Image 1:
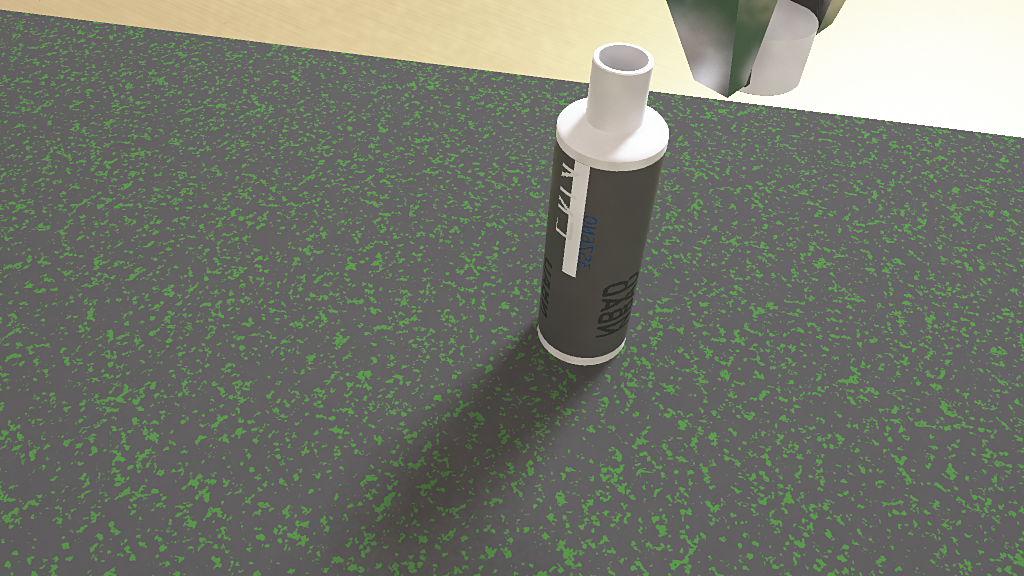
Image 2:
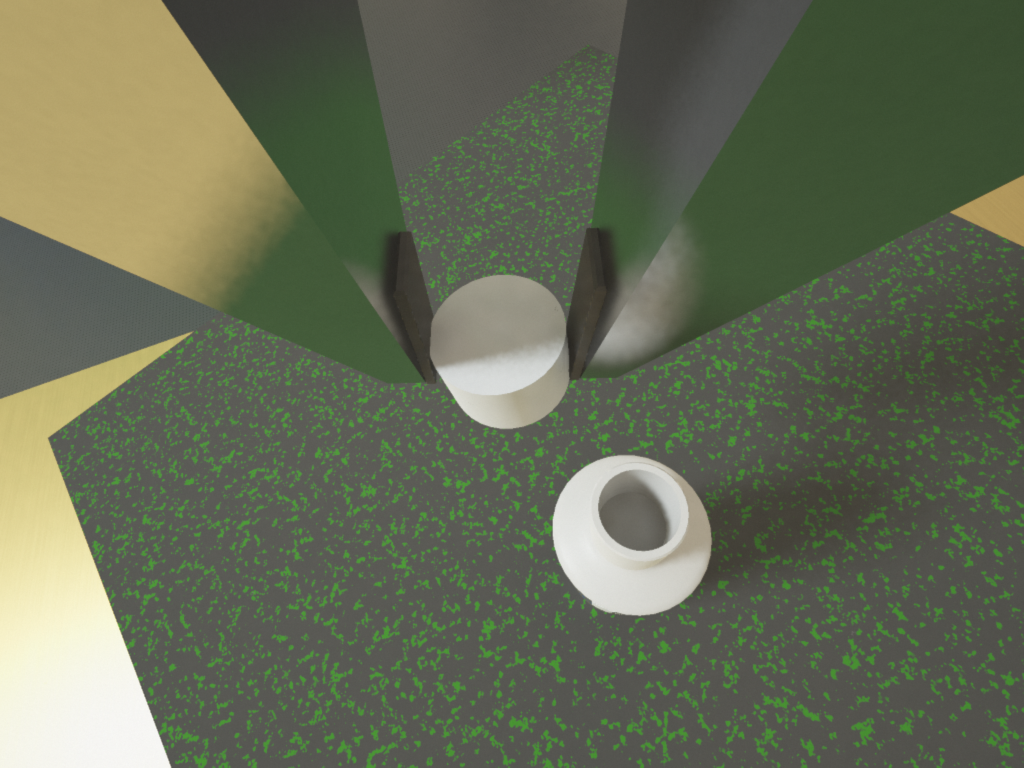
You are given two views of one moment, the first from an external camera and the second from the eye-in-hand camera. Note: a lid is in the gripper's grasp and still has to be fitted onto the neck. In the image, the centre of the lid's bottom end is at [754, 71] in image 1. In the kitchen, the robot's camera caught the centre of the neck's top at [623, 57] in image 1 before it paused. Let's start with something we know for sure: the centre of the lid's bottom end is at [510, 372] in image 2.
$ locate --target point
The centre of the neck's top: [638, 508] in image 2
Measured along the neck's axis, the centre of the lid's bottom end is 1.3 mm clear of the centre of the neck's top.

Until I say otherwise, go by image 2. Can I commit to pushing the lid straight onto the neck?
Not yet. Move the lid 19 mm right and 28 mm to the near side. Then guide it straight on.
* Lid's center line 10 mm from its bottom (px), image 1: [765, 36]
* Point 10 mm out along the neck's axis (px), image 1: [629, 22]
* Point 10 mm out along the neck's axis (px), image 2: [644, 495]
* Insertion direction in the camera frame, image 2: [0.15, 0.43, 0.89]
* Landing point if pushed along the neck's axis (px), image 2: [511, 375]
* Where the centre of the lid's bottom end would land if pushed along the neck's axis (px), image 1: [753, 76]
